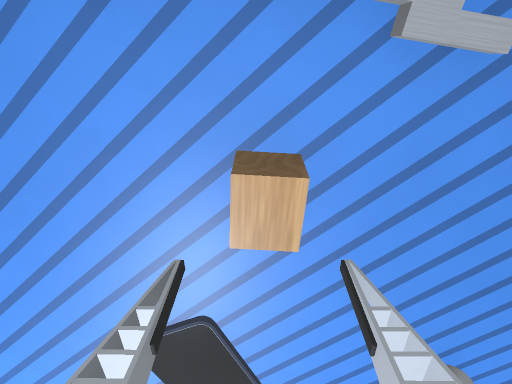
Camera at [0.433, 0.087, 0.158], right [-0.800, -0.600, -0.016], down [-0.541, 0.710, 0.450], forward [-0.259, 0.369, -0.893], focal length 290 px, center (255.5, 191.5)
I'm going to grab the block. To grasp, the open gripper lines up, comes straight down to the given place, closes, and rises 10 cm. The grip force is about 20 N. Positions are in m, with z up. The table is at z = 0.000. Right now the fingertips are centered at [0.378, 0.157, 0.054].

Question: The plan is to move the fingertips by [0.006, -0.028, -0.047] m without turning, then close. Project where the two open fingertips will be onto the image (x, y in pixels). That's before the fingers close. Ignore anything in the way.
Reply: [220, 172] and [347, 171]

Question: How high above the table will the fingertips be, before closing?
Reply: 0.007 m

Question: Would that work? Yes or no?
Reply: Yes

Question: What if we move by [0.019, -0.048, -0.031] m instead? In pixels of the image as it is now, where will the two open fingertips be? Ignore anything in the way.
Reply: [215, 140] and [366, 138]

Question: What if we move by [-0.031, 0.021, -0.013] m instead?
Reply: [219, 297] and [348, 298]

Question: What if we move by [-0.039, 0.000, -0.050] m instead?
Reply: [255, 241] and [365, 241]

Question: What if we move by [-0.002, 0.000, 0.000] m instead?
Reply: [188, 266] and [343, 266]

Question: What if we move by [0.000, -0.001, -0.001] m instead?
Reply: [186, 261] and [342, 261]

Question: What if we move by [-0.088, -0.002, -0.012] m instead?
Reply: [324, 320] and [450, 321]
